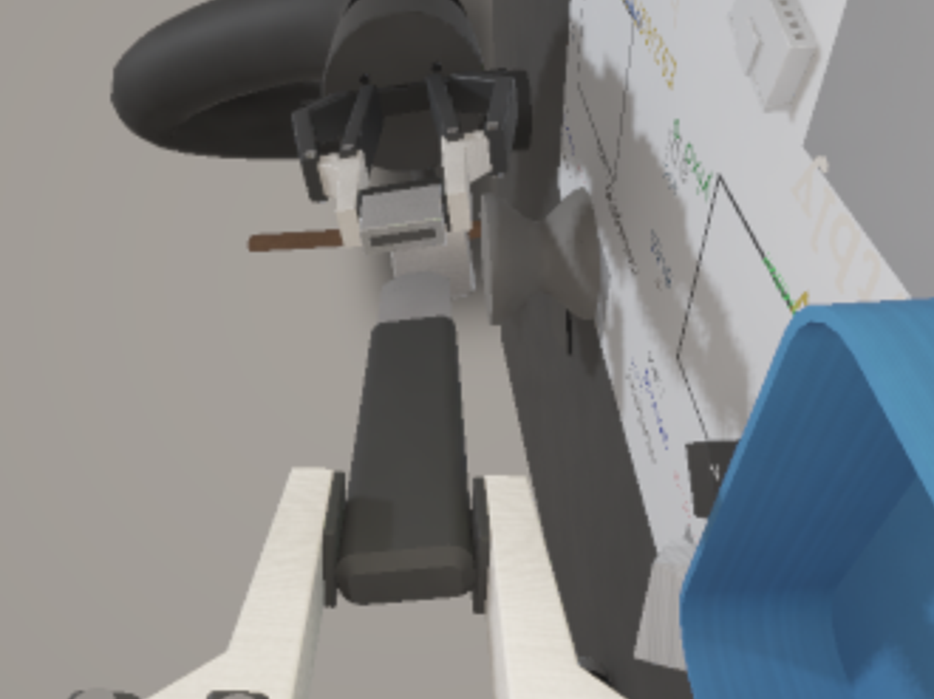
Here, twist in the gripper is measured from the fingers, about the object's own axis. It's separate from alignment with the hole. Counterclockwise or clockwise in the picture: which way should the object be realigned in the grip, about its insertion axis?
clockwise

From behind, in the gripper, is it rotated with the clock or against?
against

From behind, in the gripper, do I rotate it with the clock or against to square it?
with

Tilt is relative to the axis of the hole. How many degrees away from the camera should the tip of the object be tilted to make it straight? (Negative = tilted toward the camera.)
-10°

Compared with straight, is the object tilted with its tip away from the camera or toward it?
It's tilted with its tip away from the camera.

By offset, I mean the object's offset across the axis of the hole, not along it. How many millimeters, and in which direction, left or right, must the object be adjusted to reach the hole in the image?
4.0 mm, left

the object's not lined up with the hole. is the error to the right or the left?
to the right

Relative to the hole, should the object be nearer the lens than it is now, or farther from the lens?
Farther
